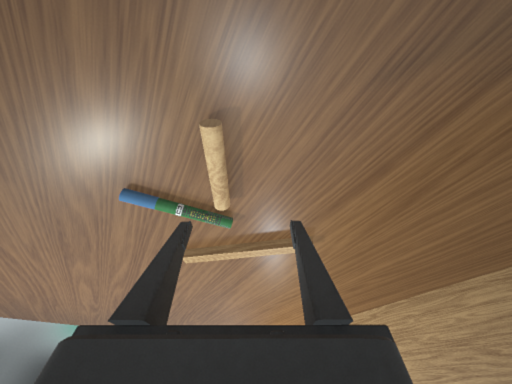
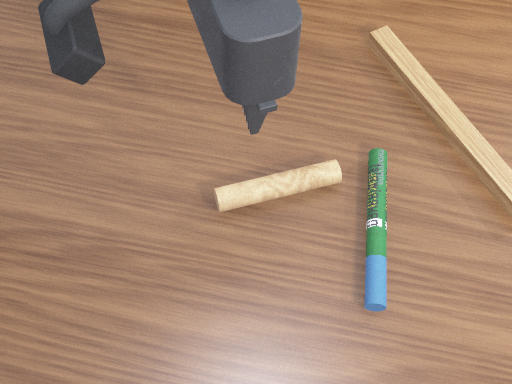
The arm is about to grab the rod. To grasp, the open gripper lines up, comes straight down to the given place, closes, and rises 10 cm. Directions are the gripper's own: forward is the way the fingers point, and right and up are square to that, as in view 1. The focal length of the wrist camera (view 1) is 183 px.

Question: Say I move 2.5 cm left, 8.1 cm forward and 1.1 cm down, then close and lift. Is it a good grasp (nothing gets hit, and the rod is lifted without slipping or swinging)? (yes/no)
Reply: no

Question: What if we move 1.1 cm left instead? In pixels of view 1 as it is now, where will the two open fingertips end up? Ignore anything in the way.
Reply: (174, 223) and (271, 223)

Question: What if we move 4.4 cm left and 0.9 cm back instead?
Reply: (116, 235) and (218, 234)

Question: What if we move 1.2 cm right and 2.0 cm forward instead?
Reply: (216, 200) and (303, 200)

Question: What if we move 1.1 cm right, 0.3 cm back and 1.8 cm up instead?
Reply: (201, 207) and (313, 206)
